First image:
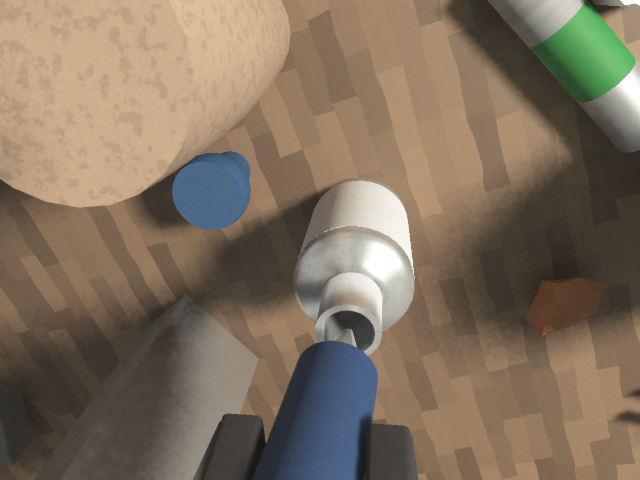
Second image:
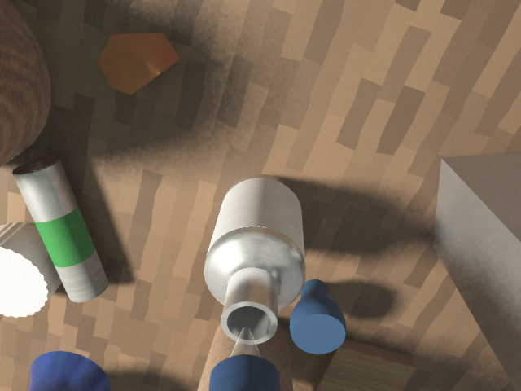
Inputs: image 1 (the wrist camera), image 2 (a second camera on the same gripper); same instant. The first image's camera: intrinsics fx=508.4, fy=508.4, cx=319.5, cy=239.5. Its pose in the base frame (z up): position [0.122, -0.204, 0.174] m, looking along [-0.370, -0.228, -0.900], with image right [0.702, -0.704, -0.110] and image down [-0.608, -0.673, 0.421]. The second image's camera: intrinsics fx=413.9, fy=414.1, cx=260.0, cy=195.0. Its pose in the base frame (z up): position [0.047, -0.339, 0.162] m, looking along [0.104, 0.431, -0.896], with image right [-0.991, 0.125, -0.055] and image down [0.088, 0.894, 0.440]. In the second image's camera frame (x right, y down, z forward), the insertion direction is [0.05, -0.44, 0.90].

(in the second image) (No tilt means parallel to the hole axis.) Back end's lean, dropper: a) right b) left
a

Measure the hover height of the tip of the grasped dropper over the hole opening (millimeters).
1.5

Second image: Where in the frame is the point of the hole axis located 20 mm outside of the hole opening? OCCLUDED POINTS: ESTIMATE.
(242, 381)

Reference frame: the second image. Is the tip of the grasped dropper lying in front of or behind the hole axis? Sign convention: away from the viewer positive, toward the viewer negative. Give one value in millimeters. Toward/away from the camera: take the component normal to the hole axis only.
1.1

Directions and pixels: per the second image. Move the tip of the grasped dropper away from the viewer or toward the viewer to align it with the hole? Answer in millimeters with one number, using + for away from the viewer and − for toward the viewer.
-1.1

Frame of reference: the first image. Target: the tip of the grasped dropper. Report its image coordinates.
(347, 332)

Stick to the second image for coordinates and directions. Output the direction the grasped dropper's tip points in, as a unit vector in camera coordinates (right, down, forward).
[-0.01, -0.49, 0.87]

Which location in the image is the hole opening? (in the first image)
(348, 333)

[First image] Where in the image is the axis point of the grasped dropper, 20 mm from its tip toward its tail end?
(333, 387)

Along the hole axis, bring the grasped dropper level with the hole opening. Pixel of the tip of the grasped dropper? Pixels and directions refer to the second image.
(246, 326)

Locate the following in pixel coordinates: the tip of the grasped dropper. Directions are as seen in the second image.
(246, 329)

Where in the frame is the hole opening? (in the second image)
(249, 323)

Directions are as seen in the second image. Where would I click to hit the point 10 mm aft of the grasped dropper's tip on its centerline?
(245, 358)

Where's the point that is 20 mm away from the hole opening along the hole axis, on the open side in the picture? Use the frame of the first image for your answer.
(342, 388)

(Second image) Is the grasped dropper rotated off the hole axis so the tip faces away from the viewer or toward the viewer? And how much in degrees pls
3° toward

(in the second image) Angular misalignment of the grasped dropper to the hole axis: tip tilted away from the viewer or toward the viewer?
toward

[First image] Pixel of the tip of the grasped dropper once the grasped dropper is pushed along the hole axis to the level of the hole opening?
(348, 328)
